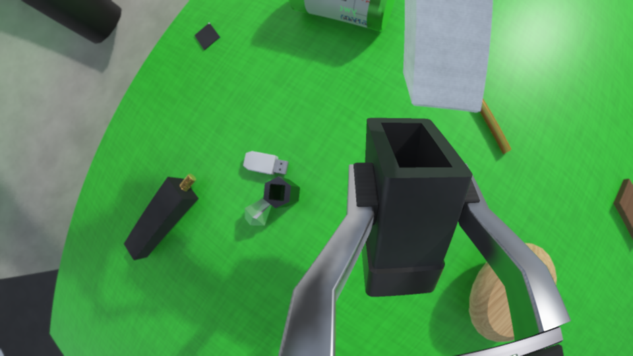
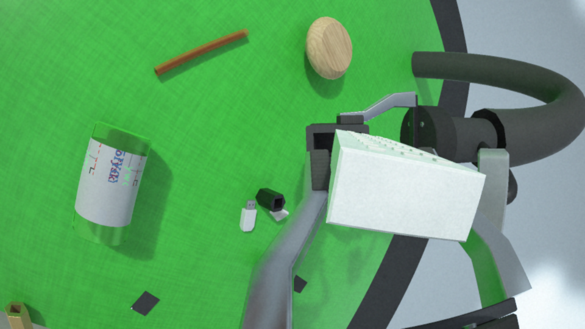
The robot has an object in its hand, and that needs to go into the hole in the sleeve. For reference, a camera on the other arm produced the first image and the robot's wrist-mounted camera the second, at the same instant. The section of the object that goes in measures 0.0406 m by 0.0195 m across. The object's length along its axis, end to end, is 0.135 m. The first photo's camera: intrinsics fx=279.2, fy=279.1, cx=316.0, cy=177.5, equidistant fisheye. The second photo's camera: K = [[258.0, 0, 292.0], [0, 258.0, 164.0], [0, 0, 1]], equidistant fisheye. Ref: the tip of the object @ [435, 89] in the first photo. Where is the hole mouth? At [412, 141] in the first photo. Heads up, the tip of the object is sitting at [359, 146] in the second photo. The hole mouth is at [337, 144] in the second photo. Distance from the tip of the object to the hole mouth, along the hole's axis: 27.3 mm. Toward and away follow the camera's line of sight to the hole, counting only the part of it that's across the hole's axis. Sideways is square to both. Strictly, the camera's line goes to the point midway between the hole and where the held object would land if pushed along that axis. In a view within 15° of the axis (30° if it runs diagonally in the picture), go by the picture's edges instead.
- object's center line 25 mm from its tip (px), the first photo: [440, 15]
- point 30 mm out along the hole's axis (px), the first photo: [419, 71]
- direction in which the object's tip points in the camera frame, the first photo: [0.05, 0.83, 0.55]
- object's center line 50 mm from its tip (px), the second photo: [368, 155]
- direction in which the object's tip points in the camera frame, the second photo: [0.16, -0.17, 0.97]
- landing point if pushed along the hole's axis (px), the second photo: [356, 143]
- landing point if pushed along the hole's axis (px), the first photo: [425, 161]

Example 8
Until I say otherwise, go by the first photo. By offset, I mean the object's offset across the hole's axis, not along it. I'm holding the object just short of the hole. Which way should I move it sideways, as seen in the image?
Left.

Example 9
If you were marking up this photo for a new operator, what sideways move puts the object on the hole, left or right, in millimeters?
Left, 6 mm

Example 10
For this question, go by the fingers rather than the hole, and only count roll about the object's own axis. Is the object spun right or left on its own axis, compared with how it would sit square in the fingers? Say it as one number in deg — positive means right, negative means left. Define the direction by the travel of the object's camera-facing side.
-11

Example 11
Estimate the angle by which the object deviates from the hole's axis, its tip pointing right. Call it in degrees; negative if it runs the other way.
0

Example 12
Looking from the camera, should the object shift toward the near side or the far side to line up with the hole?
Far side

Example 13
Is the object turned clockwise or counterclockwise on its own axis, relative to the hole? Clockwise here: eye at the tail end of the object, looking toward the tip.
clockwise
